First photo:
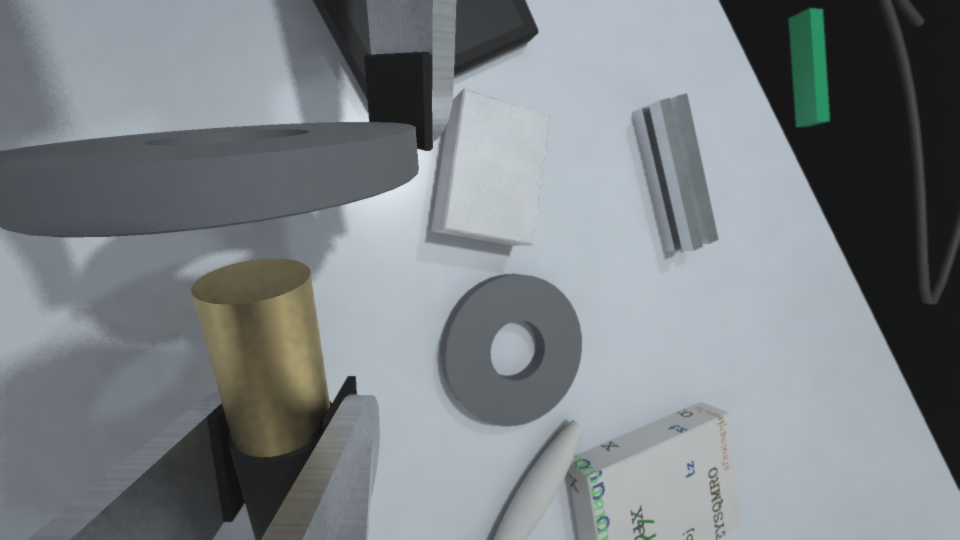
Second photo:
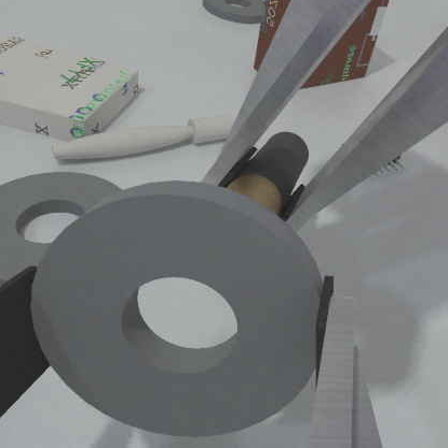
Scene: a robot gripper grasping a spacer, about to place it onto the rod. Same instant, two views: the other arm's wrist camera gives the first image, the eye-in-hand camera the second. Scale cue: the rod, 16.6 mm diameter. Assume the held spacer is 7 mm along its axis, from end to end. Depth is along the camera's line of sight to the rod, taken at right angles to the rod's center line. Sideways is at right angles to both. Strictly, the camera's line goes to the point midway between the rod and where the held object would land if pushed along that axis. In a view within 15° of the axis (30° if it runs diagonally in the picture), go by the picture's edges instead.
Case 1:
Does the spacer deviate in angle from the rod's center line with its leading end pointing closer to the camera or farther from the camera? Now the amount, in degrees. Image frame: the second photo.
1.5 degrees closer

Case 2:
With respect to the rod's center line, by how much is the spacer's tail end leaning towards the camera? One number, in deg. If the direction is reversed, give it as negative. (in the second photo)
-1.5

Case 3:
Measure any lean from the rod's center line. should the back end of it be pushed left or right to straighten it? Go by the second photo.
left

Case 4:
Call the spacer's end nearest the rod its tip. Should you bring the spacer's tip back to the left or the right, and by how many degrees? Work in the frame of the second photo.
The right, 3.4°

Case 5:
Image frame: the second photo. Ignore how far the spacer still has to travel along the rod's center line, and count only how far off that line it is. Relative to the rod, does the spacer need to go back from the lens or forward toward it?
Forward toward the lens, 7.3 mm.

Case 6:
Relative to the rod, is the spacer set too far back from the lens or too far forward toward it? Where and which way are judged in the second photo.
Too far back from the lens, 7.3 mm.

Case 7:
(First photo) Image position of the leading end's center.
(244, 182)

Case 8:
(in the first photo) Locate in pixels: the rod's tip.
(253, 278)

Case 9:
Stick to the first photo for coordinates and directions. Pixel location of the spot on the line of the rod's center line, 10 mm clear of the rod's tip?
(241, 217)

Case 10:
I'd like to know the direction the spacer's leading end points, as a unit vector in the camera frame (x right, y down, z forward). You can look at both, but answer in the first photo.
[0.04, 0.92, 0.38]

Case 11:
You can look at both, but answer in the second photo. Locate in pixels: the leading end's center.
(192, 304)

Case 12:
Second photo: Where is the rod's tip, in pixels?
(223, 244)

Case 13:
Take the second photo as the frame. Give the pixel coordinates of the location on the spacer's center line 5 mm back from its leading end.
(183, 320)

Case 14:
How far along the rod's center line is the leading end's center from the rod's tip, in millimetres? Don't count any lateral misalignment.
13.5 mm

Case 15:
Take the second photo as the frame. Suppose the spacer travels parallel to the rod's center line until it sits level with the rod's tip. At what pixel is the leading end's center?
(213, 272)

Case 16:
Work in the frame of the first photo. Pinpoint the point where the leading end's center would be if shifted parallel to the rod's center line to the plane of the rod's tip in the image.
(259, 260)

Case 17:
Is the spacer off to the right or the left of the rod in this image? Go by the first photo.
The right
